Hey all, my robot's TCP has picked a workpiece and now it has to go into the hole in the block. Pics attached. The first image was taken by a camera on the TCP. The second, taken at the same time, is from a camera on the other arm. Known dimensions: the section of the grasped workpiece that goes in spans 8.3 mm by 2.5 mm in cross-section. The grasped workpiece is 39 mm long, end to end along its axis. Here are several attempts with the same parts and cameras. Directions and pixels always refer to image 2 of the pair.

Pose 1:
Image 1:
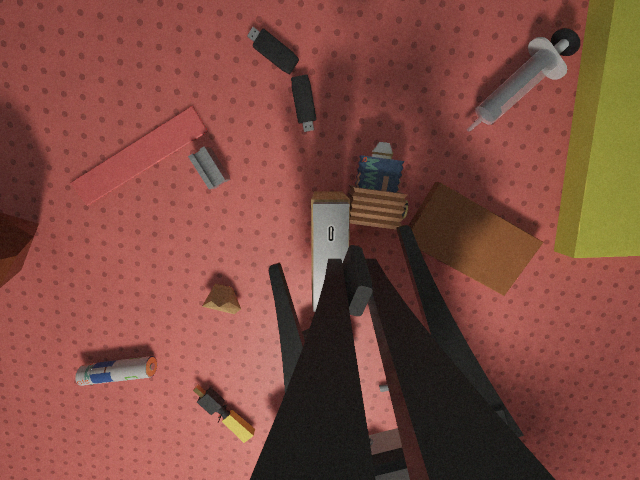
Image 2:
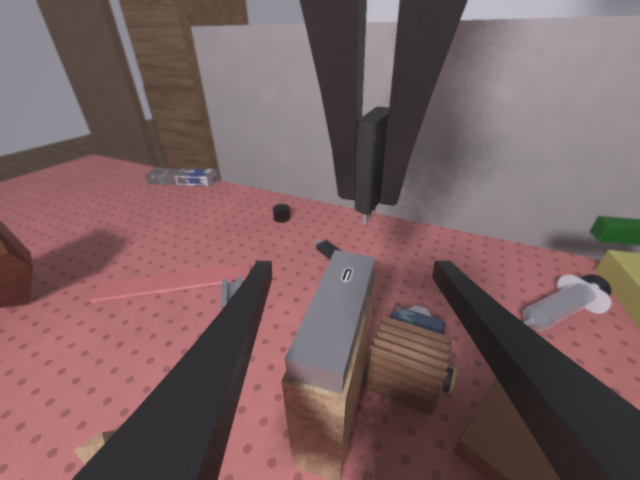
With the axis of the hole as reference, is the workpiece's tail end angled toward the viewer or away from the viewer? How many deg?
toward, 10°
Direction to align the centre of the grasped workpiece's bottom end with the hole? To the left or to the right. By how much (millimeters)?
left, 7.2 mm
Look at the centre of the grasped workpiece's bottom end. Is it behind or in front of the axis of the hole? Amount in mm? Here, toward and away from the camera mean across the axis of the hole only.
in front, 3.6 mm
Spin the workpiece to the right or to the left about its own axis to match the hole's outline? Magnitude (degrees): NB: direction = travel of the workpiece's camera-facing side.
right, 17°
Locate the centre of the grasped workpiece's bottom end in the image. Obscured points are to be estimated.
(368, 217)

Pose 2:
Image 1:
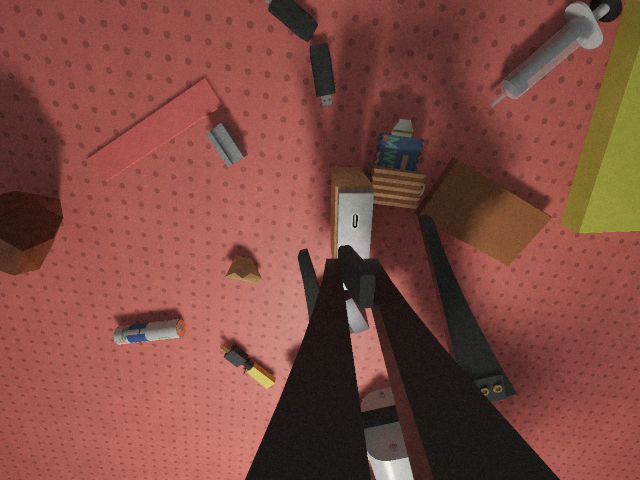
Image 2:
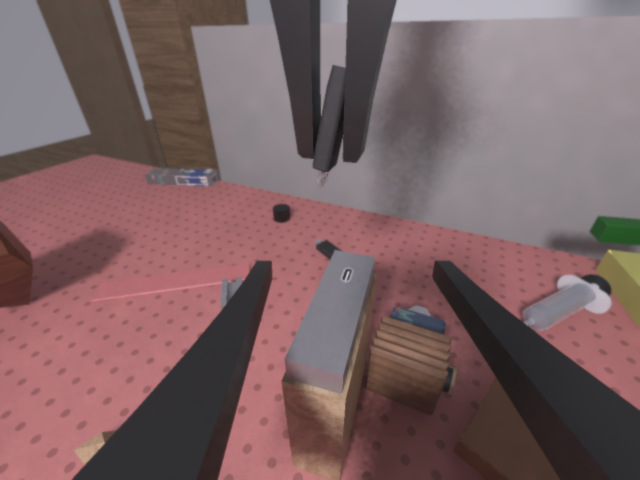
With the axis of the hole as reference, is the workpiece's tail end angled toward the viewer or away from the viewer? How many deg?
away, 4°
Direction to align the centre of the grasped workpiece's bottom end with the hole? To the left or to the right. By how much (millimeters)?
right, 11.4 mm
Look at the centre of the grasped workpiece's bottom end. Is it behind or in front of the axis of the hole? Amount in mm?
behind, 1.2 mm
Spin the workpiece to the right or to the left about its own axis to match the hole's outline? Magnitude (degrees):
0°
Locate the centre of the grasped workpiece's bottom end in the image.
(321, 184)

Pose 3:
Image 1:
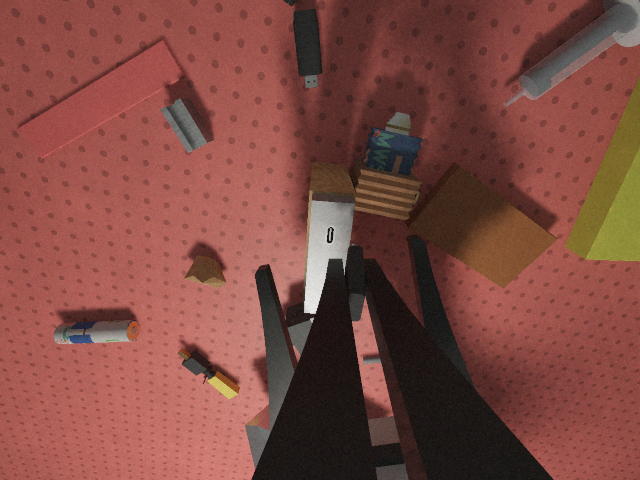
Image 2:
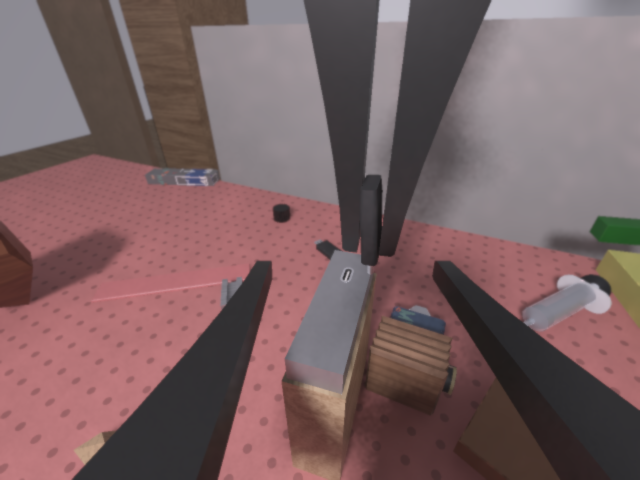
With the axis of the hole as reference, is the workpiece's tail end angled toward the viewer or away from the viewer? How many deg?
toward, 3°
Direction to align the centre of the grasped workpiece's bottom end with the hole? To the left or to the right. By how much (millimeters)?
left, 10.3 mm
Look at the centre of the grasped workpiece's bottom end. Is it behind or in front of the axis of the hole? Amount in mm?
in front, 4.7 mm
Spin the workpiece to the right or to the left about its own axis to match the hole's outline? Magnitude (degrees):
right, 1°
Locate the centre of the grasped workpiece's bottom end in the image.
(371, 268)

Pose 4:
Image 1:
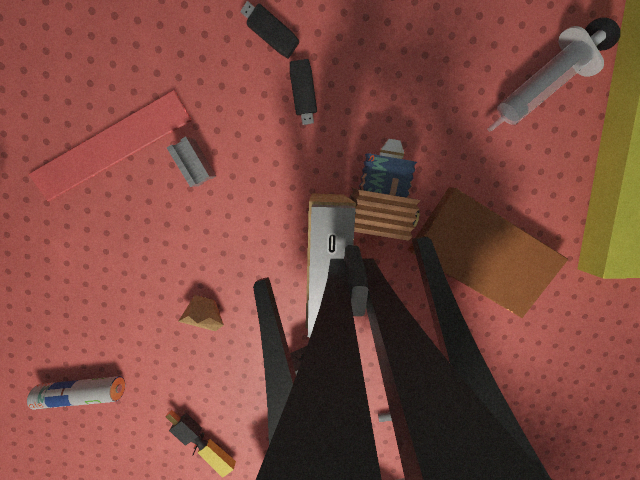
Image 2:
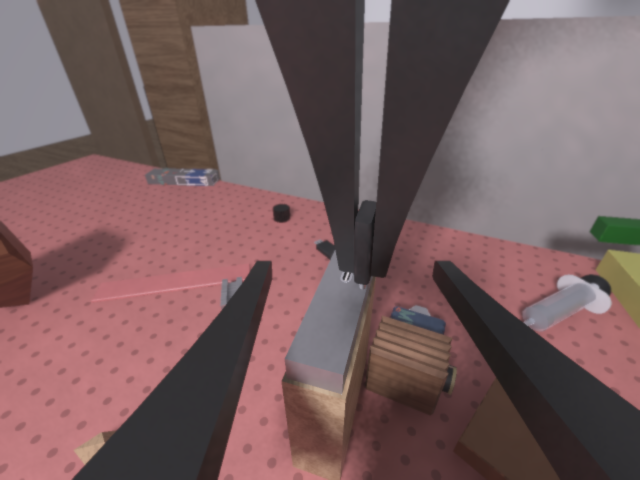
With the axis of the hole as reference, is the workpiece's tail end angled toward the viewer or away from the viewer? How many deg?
toward, 11°
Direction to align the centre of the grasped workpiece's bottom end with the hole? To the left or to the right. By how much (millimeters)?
left, 7.6 mm
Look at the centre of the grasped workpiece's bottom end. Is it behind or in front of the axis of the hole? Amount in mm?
in front, 5.1 mm
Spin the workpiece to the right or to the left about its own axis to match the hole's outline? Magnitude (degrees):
right, 1°
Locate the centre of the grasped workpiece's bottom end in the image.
(364, 282)
